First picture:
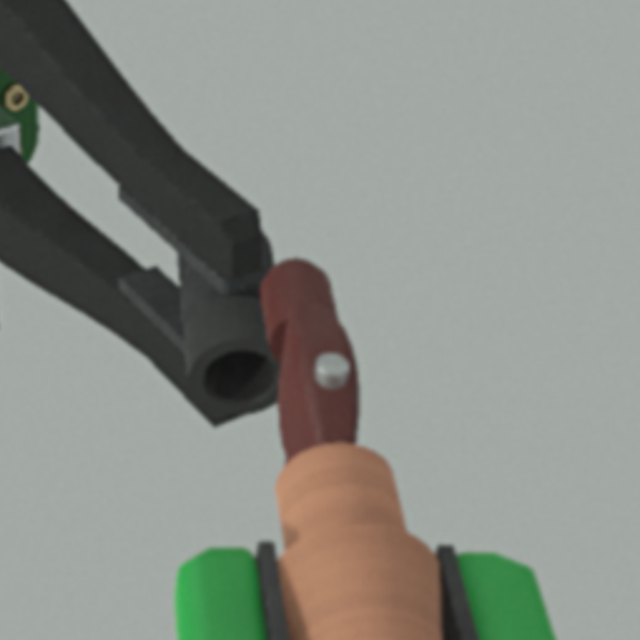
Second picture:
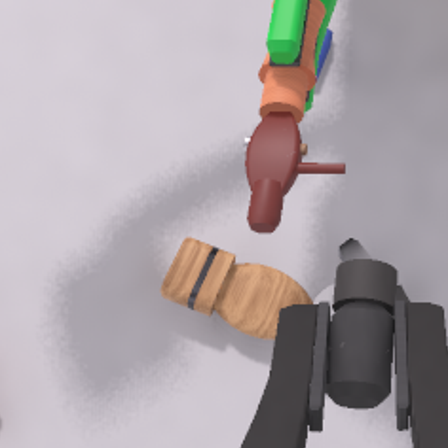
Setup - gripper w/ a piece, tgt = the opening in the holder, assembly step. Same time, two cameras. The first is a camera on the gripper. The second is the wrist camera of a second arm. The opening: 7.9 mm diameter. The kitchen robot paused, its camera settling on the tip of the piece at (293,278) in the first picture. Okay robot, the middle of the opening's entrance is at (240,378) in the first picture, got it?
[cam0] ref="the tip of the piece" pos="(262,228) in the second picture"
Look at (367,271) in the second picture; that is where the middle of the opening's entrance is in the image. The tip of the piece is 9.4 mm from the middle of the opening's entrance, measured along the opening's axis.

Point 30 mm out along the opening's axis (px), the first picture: (269,589)
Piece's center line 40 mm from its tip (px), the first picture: (357,599)
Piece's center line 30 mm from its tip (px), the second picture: (282,106)
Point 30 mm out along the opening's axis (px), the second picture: (378,138)
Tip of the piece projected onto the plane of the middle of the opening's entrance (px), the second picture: (254,272)
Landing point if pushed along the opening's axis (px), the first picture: (282,220)
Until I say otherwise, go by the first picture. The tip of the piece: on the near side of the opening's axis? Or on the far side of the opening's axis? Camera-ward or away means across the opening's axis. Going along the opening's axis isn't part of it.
Near side
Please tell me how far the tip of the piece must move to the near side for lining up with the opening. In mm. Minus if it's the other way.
-21
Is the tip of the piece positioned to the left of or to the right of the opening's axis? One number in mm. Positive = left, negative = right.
-7
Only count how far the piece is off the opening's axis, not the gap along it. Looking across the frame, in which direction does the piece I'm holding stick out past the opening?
To the right.
